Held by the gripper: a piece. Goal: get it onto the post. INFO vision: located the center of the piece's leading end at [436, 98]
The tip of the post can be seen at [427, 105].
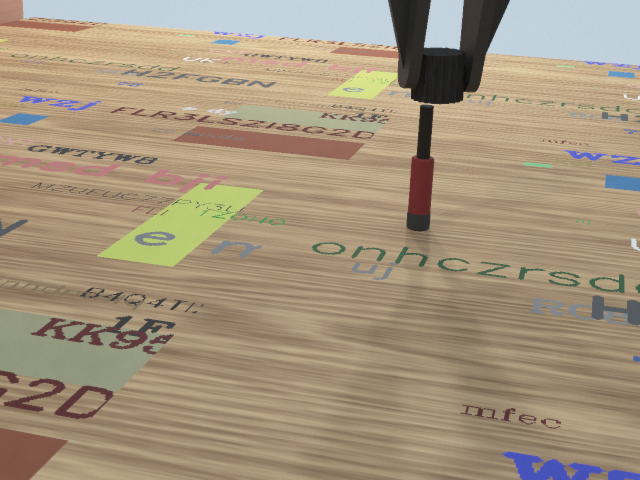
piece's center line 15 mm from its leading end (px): [438, 63]
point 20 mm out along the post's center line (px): [430, 58]
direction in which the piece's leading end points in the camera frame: [-0.01, 0.94, 0.34]
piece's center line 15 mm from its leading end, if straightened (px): [439, 63]
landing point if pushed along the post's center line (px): [436, 105]
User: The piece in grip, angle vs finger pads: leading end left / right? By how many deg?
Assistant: right, 5°
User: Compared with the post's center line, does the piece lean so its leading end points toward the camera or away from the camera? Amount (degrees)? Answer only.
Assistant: away, 1°
